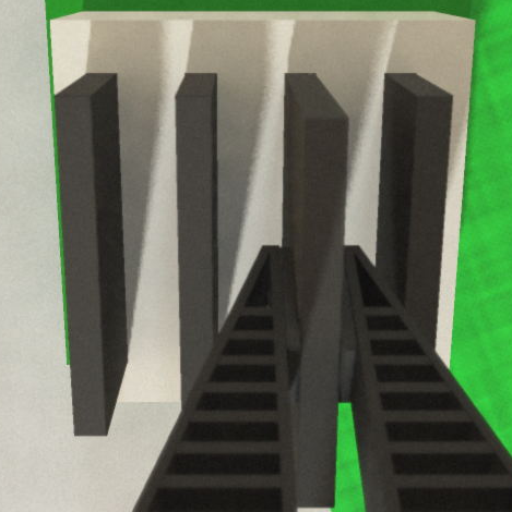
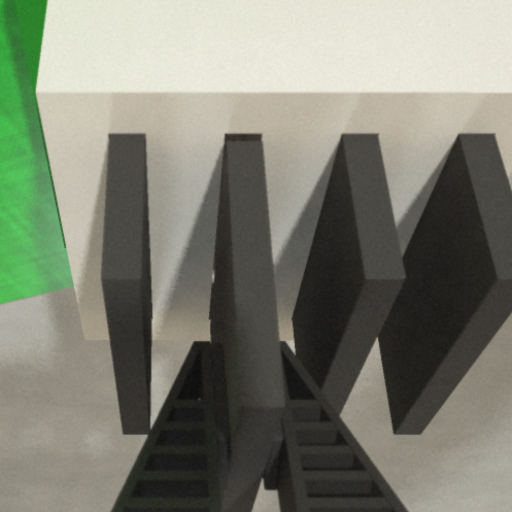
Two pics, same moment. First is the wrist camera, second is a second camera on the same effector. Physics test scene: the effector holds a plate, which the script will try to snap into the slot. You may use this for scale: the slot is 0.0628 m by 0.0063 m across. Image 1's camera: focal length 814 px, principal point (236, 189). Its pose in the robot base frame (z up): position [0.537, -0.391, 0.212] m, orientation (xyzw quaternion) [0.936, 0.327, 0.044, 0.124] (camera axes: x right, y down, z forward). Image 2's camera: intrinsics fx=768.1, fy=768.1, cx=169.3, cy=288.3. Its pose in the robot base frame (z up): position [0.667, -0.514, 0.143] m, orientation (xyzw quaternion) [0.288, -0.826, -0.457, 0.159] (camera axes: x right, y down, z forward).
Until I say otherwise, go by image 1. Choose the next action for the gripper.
It's lined up and straight, so push it straight in.
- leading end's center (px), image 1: (297, 227)
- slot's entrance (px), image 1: (297, 225)
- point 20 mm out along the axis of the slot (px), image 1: (305, 258)
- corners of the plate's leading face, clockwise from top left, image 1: (285, 74), (315, 74), (308, 366), (280, 366)
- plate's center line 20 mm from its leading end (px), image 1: (305, 261)
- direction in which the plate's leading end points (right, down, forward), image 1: [0.00, -0.26, 0.97]
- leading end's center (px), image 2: (231, 248)
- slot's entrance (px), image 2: (231, 242)
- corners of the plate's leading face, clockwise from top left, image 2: (226, 140), (262, 140), (235, 324), (210, 324)
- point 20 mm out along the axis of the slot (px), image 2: (235, 329)
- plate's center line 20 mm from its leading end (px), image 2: (236, 335)
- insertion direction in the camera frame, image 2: [0.00, -0.85, 0.53]
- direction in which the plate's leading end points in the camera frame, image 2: [0.00, -0.85, 0.53]
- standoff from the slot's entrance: 0.13 cm
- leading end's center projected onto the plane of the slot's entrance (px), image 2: (231, 242)
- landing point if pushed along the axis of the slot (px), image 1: (296, 225)
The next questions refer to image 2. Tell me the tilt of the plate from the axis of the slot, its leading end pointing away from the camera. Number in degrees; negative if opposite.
0.0
